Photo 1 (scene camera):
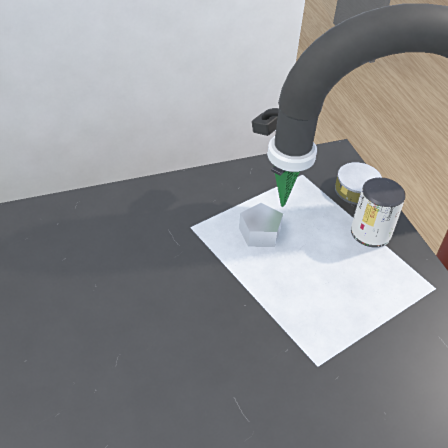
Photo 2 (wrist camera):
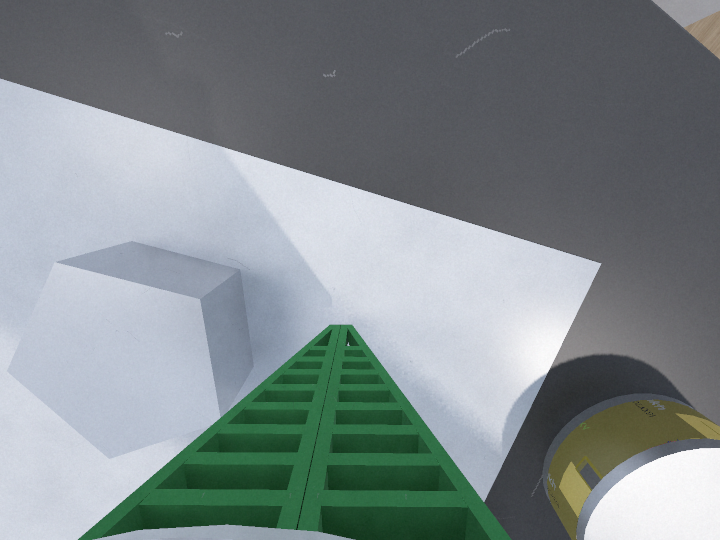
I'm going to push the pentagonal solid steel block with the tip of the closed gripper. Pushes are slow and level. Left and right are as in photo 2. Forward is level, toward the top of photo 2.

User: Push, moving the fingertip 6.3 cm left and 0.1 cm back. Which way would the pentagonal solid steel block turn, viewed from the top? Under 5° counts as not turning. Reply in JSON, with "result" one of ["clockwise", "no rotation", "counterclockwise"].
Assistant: {"result": "no rotation"}
